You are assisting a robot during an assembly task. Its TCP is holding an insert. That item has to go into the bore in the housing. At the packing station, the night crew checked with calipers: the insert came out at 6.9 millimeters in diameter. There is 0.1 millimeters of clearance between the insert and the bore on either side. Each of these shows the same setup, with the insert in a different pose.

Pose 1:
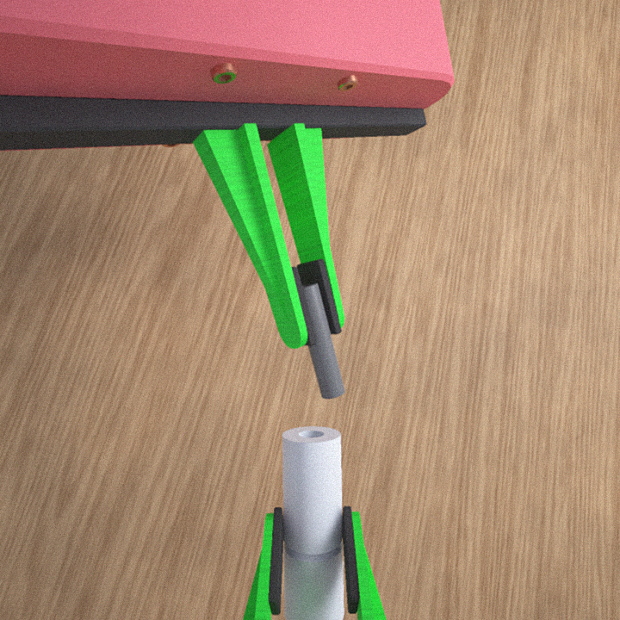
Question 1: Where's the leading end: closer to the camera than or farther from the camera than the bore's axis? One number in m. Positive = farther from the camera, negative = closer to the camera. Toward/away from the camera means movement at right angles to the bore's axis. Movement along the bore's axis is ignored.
0.000

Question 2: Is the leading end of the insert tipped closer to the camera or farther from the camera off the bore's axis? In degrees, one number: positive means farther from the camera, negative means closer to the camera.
+12

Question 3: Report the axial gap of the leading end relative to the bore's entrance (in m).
0.011 m

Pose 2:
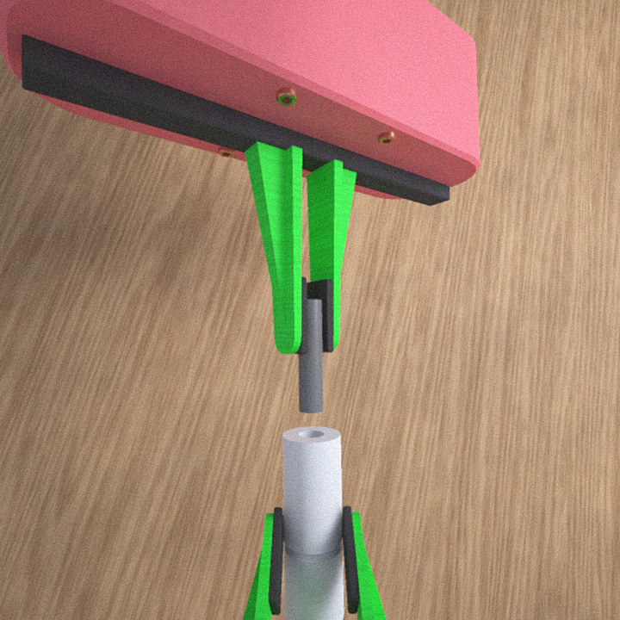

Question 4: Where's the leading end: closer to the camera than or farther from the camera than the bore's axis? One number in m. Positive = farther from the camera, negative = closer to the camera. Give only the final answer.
0.000

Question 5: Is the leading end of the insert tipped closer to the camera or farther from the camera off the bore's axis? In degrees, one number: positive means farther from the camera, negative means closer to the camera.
0

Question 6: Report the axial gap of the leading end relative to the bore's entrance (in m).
0.007 m

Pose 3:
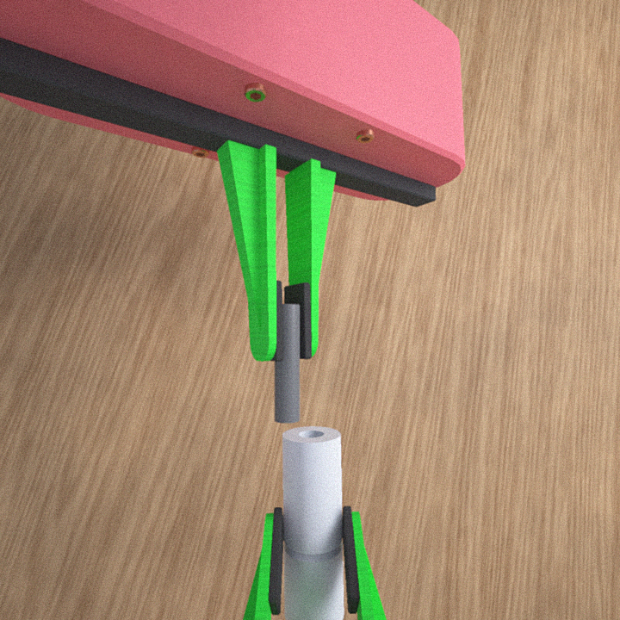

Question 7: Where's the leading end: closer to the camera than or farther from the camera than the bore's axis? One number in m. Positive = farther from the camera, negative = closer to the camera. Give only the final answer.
-0.004

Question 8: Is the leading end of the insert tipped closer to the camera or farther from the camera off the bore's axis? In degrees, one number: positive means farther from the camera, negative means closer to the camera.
0

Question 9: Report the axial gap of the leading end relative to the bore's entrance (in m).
0.005 m

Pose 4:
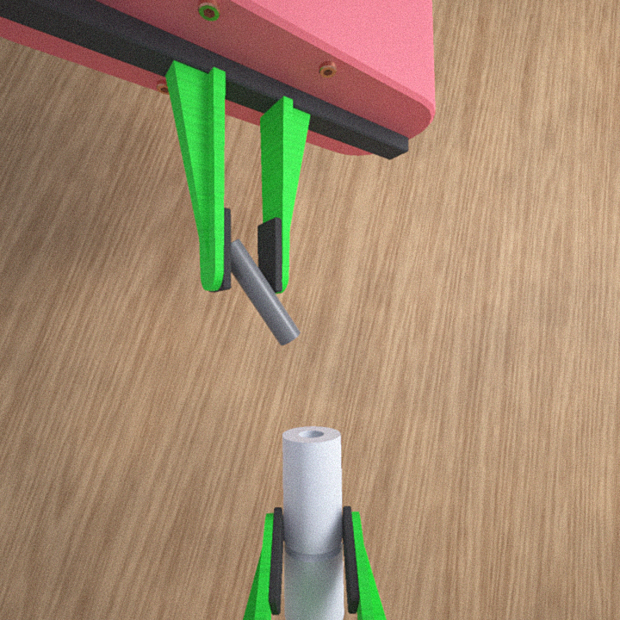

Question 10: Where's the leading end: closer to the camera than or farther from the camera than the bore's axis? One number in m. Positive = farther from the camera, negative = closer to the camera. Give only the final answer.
+0.001

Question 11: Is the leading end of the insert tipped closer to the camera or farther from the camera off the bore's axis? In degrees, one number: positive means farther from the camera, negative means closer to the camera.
+14

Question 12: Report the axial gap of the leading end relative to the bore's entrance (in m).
0.027 m

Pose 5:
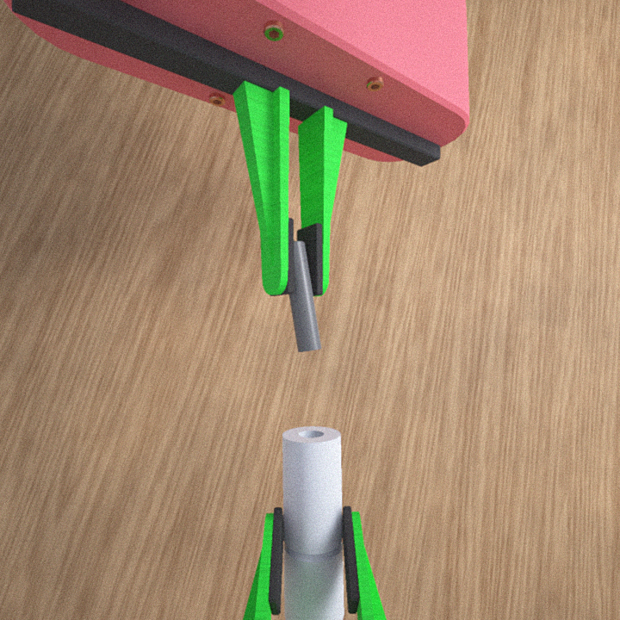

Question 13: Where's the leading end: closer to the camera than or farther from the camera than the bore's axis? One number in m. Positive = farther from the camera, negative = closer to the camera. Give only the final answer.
+0.001

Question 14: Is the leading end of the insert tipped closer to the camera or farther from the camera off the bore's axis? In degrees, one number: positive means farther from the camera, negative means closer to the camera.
0

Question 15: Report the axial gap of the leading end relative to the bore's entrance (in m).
0.023 m

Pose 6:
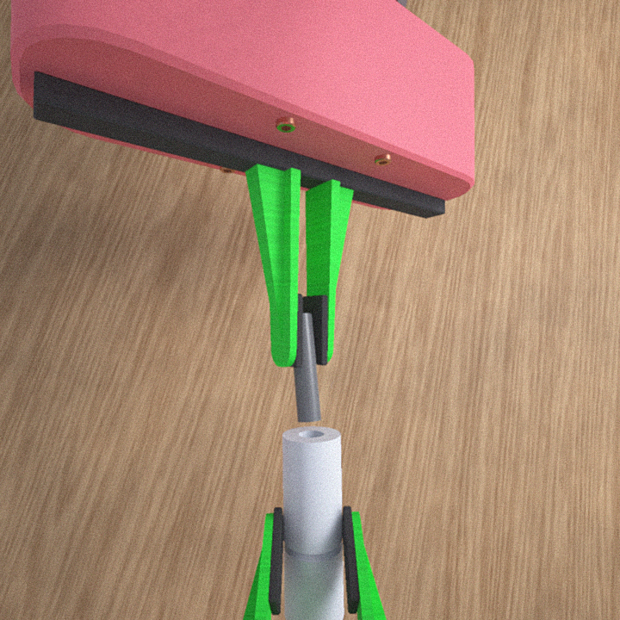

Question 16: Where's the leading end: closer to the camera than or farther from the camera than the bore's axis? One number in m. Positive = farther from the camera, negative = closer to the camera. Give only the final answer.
+0.003

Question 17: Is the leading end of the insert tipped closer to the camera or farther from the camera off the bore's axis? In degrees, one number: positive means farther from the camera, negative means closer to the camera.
-8

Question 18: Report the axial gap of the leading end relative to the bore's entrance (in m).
0.003 m

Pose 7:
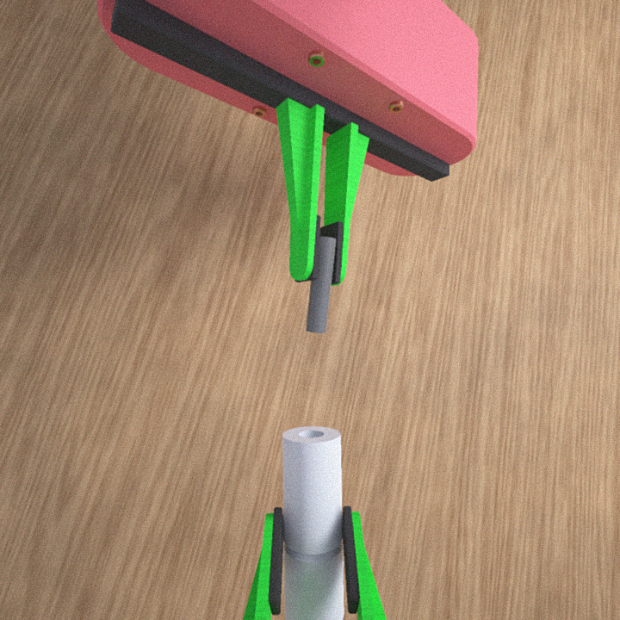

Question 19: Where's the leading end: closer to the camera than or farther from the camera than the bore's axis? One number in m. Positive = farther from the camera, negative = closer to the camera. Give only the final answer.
+0.020

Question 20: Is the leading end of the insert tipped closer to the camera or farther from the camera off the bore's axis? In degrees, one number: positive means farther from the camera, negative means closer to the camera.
+8

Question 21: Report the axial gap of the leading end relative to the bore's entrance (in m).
0.029 m

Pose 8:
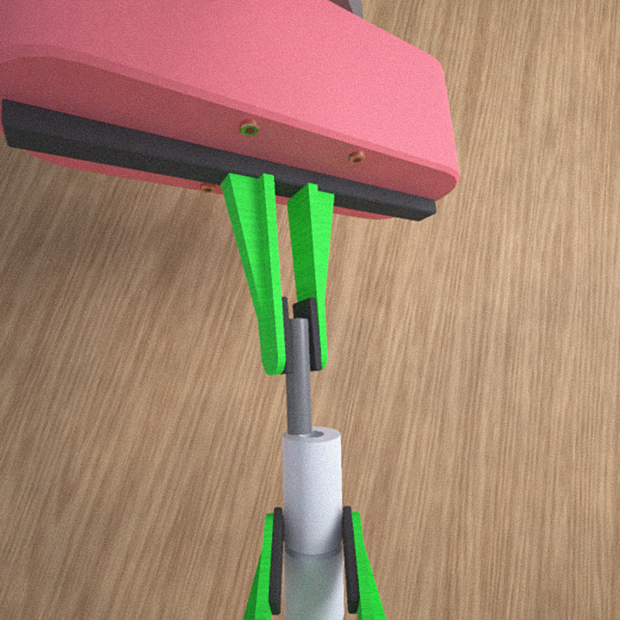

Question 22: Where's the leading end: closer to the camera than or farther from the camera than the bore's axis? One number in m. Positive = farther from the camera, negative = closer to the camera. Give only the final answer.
-0.003

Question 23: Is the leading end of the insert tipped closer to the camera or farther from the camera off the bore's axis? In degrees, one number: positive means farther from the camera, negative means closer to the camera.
-5

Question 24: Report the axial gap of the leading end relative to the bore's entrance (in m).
0.001 m
